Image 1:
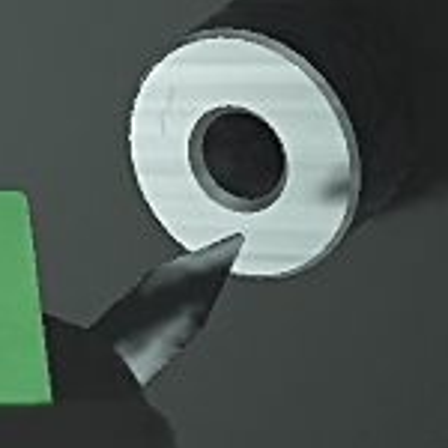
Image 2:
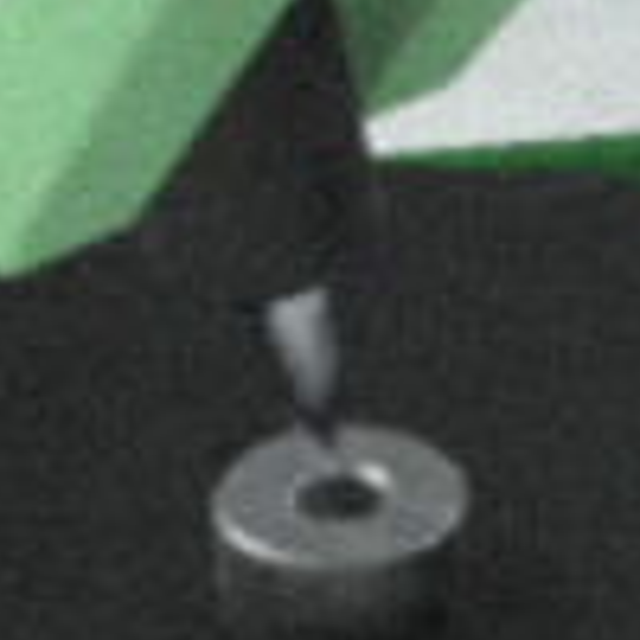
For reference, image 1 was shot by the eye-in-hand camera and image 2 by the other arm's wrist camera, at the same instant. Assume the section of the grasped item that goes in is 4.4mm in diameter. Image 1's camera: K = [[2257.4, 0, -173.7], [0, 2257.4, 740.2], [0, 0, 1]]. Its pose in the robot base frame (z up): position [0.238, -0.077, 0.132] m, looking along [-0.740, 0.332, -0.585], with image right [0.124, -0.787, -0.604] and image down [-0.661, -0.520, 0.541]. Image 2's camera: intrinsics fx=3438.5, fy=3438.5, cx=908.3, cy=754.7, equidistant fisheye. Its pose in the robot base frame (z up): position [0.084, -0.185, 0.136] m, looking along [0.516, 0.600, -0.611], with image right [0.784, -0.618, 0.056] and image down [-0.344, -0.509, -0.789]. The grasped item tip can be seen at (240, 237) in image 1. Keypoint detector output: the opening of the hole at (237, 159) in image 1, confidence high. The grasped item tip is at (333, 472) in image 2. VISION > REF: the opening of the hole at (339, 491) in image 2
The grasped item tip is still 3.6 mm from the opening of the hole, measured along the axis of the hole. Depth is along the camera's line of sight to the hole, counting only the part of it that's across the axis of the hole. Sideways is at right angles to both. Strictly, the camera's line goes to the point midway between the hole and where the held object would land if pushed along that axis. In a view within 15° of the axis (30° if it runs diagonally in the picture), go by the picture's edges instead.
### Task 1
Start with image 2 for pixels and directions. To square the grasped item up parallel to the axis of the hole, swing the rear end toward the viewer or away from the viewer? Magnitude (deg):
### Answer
3.6° away

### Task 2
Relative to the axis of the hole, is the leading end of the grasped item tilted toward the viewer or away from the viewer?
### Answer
away

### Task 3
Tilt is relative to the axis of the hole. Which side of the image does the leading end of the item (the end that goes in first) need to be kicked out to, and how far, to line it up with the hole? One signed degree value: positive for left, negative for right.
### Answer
10.3°

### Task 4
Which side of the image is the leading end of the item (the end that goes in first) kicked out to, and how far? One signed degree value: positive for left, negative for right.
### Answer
-10.3°

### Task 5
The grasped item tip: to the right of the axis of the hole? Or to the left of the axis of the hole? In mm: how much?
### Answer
0.3 mm left

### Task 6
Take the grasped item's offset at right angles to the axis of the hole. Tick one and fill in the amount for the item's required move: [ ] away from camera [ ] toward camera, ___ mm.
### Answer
Away from camera, 3.6 mm

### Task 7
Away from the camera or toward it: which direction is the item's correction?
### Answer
Away from the camera.
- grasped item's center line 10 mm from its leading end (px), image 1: (138, 335)
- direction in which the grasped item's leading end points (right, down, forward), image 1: [0.64, -0.64, 0.42]
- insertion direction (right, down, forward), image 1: [0.60, -0.54, 0.58]
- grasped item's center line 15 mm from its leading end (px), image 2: (275, 261)
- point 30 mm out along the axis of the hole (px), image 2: (321, 35)
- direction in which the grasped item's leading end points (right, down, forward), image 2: [0.11, 0.73, 0.68]
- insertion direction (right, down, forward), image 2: [-0.06, 0.79, 0.61]
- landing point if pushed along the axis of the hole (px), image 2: (335, 524)
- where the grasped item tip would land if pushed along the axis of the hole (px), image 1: (271, 211)
